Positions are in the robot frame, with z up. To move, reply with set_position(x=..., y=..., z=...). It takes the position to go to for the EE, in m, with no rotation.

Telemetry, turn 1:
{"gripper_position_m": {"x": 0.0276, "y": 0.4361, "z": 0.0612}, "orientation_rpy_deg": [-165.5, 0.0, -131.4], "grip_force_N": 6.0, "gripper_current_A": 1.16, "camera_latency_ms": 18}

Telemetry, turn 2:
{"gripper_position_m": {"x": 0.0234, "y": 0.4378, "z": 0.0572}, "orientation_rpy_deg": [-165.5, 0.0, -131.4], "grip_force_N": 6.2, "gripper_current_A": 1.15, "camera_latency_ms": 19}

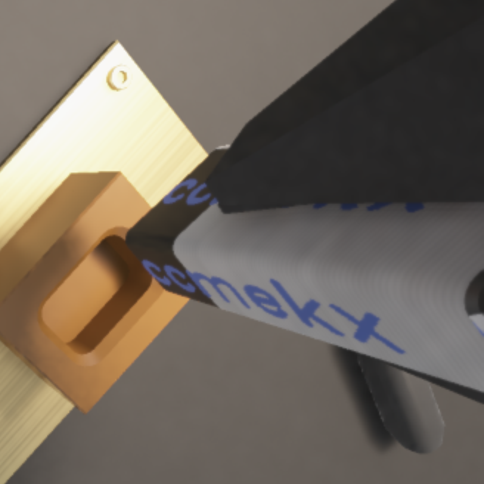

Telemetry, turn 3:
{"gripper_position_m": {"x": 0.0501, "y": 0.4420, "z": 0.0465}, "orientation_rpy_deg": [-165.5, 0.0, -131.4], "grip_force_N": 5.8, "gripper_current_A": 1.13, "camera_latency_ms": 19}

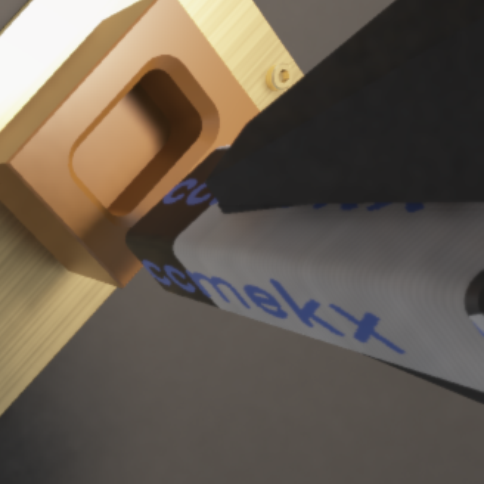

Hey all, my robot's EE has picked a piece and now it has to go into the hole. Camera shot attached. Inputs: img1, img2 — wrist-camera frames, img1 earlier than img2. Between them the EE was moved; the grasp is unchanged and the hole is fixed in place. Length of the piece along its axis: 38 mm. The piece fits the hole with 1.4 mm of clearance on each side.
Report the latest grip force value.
5.8 N
